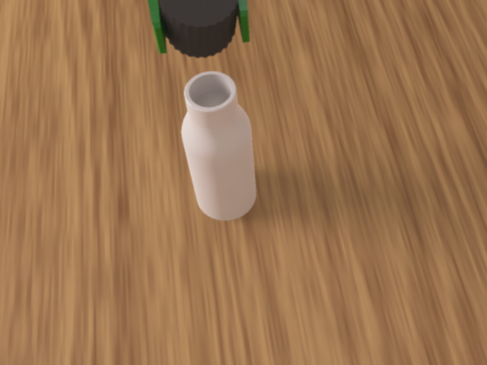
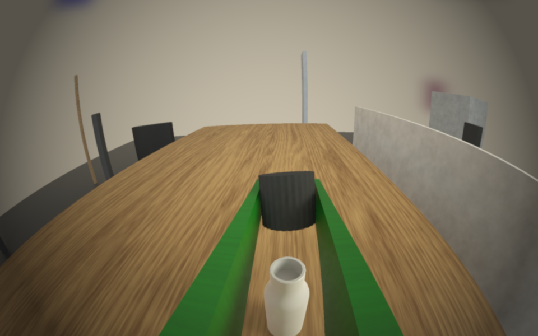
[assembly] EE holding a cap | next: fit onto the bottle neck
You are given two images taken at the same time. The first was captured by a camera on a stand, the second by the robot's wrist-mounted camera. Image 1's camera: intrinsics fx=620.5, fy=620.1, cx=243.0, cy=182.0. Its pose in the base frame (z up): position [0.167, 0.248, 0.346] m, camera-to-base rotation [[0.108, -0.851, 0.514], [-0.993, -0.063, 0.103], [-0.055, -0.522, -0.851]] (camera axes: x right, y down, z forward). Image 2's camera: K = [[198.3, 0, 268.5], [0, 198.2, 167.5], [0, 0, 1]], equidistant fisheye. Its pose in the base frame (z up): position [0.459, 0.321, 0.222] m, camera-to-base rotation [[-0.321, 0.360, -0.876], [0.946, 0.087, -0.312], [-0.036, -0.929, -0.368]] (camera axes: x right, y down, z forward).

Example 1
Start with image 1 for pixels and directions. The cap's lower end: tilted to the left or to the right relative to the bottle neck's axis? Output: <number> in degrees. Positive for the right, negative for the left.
-4
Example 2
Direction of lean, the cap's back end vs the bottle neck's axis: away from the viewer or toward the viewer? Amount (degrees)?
toward, 20 degrees
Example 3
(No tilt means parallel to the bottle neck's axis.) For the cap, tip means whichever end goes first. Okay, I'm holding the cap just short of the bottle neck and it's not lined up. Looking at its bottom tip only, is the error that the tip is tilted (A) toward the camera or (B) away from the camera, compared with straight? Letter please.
B
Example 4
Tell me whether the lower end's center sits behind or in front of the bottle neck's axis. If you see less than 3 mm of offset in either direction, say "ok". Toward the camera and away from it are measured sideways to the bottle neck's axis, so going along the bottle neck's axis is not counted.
ok
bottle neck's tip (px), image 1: [210, 90]
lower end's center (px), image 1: [199, 24]
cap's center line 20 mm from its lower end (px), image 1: [199, 1]
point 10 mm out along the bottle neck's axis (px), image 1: [208, 77]
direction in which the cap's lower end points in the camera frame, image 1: [-0.06, 0.22, 0.97]
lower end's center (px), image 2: [289, 221]
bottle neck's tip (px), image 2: [287, 269]
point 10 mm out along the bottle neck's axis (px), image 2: [288, 260]
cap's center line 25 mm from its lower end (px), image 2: [286, 180]
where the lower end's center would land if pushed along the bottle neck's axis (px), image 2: [287, 269]
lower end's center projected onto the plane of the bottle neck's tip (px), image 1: [210, 90]
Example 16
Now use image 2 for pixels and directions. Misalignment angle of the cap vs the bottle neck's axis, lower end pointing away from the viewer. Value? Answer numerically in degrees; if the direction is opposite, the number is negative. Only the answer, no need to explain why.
-19
